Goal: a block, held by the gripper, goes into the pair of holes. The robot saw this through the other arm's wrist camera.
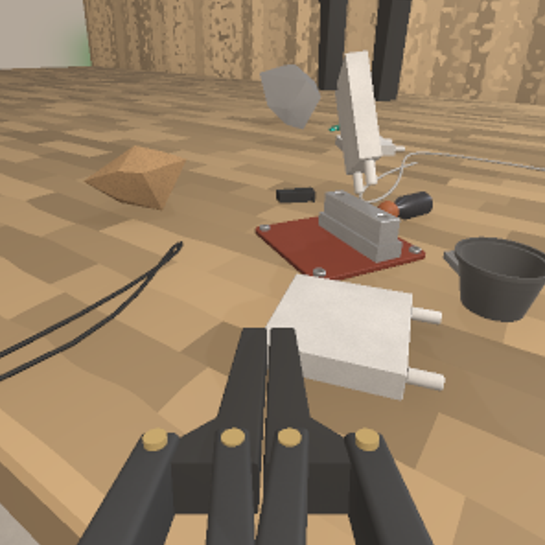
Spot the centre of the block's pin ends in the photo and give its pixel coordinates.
(365, 189)
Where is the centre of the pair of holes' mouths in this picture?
(360, 204)
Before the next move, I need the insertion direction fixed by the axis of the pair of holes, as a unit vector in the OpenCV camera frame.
[-0.03, 0.92, 0.39]
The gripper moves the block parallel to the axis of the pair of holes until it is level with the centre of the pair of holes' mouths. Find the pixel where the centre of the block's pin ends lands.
(363, 209)
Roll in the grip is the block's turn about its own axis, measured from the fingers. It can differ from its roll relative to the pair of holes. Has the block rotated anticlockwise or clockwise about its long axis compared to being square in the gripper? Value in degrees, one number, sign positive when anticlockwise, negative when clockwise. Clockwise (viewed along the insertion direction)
-29
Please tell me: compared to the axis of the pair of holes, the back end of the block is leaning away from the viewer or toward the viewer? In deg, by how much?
23° away
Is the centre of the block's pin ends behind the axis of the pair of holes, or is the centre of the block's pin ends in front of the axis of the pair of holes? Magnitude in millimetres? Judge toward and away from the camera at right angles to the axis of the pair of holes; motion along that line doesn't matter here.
Hard to tell from this view: probably between 16.0 mm in front and 2.0 mm in front. A closer look or another angle would help.
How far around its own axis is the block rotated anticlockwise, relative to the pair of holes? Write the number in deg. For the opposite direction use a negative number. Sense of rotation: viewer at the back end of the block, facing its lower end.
-28
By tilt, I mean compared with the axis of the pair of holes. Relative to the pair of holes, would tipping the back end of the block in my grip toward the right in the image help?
Yes
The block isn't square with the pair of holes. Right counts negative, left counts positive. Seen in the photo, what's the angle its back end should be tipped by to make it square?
-14°
